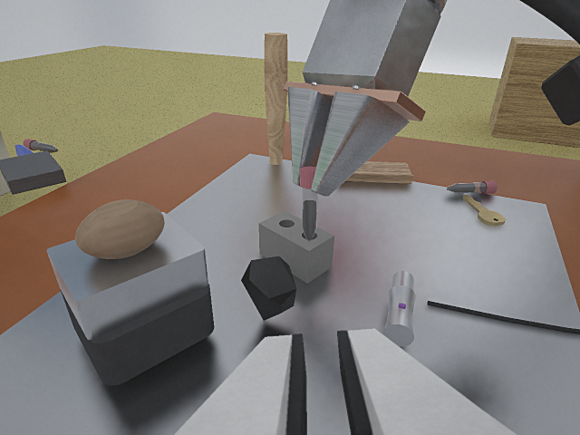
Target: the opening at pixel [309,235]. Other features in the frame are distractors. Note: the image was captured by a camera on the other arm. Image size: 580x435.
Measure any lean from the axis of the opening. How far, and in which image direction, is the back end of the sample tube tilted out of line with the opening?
2° to the left

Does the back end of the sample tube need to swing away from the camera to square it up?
No

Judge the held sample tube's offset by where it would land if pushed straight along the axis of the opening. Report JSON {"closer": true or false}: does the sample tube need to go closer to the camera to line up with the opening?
{"closer": false}

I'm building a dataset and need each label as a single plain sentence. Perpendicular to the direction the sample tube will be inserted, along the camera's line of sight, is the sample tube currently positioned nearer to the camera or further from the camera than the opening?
It is positioned nearer to the camera.
